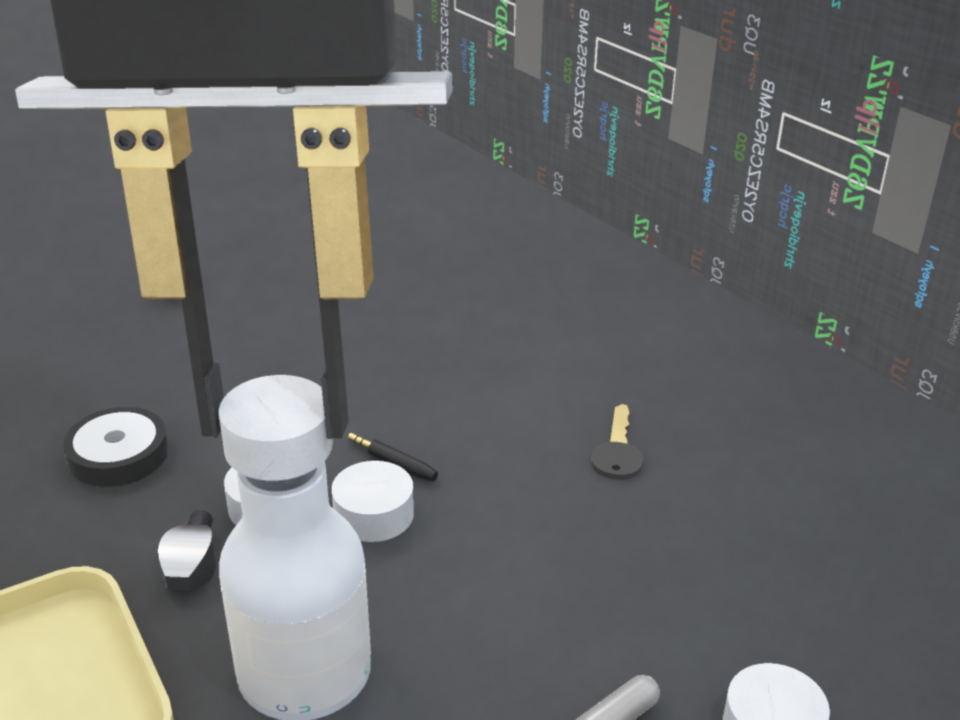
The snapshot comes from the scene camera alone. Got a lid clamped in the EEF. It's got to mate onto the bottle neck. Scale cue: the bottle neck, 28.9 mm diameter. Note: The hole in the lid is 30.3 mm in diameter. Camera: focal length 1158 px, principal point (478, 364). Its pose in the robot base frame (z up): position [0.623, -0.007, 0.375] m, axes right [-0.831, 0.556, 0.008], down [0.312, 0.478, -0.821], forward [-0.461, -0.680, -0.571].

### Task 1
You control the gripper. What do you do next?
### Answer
It's lined up and straight, so push it straight on.
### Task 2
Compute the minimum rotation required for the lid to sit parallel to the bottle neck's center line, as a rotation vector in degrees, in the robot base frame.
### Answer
[0, 0, 0]
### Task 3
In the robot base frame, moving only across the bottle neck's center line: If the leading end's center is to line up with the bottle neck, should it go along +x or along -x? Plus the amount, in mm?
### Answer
0.0 mm
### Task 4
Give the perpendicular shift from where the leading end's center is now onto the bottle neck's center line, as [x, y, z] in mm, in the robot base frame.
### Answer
[0.0, -0.1, 0.0]
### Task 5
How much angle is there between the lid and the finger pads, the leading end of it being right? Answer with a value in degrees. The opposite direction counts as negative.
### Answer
-3.5
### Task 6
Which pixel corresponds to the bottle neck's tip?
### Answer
(281, 467)
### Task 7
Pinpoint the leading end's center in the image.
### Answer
(278, 446)
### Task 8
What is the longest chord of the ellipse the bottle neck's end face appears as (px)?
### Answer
85
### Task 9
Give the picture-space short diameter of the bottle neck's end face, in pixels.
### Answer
53
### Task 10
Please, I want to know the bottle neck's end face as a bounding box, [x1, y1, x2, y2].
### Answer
[238, 441, 323, 495]
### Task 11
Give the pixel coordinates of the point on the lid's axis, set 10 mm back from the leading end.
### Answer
(276, 421)
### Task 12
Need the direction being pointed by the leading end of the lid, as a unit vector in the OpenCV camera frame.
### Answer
[-0.02, 0.82, 0.57]
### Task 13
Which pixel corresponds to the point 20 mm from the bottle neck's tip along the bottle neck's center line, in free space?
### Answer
(275, 419)
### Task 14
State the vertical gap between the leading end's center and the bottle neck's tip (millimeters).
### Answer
9.2
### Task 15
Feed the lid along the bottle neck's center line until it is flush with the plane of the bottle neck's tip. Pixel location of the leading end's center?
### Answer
(281, 468)
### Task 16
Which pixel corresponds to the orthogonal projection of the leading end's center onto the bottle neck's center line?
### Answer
(278, 446)
